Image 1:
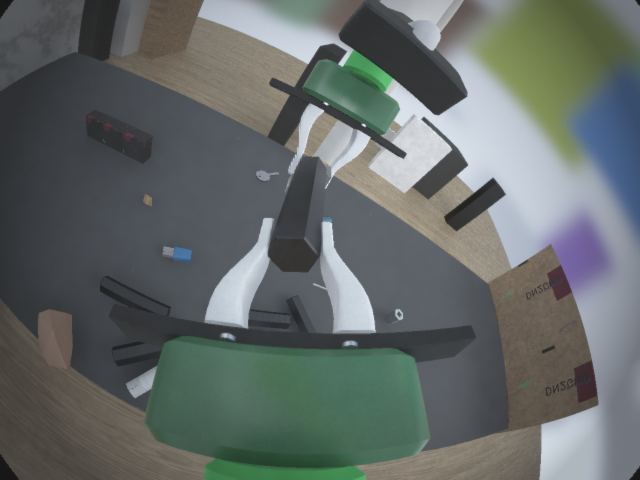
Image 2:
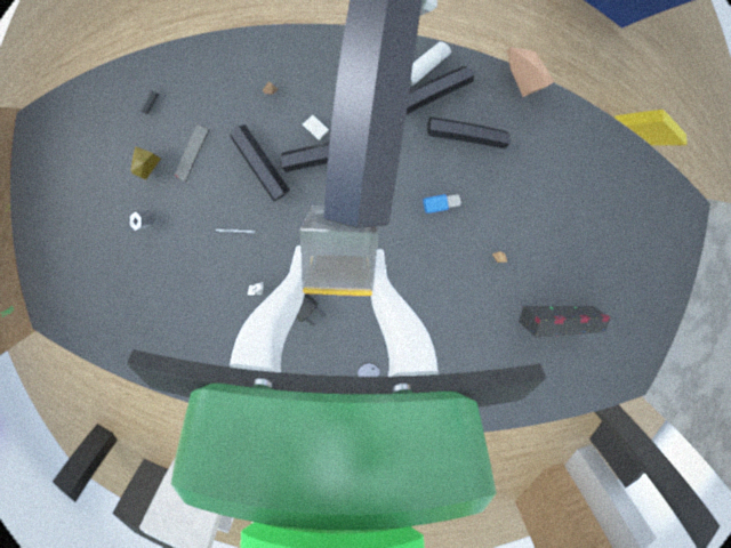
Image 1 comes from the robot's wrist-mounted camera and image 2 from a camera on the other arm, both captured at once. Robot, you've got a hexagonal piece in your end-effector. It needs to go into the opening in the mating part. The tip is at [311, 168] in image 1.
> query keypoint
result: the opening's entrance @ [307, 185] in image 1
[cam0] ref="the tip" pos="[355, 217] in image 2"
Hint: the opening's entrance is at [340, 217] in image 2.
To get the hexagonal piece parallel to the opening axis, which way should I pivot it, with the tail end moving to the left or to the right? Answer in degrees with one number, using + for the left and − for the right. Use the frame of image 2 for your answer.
2.6

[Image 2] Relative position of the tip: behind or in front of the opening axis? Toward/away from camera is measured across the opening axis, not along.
in front

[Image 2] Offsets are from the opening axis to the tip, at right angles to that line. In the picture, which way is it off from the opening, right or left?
right

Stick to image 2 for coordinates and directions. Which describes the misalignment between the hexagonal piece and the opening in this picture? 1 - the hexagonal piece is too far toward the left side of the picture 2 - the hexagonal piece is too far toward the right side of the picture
2

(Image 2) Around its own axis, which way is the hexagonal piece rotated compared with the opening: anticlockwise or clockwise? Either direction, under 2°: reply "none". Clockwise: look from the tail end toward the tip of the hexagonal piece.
none
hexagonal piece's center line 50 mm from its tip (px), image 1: [303, 202]
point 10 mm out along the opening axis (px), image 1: [306, 191]
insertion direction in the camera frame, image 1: [0.00, -0.63, 0.77]
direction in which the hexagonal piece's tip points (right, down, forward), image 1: [0.04, -0.61, 0.79]
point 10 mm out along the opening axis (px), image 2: [342, 191]
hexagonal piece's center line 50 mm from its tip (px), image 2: [376, 57]
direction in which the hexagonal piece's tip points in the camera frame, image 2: [-0.13, 0.87, 0.47]
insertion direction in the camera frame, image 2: [-0.08, 0.88, 0.47]
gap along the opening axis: 5 mm
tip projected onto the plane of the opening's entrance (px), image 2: [354, 232]
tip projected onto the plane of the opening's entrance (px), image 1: [311, 165]
